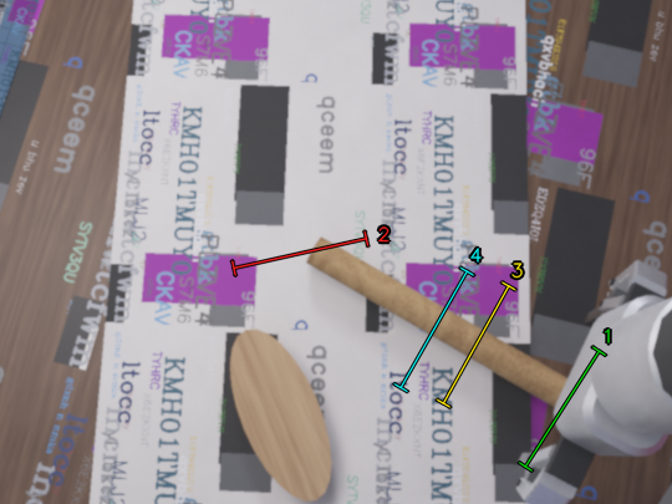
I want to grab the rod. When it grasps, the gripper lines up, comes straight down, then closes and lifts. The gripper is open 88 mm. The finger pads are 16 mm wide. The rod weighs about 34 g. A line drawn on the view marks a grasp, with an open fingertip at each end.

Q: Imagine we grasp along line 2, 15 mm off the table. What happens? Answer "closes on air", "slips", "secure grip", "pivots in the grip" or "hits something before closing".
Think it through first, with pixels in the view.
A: Open fingertips: [233, 268] and [366, 238]
Way in: clear.
The fingers overlap it by 5 mm from their tips.
They meet a corner or a slope.
That's too steep for friction to hold.
Answer: slips
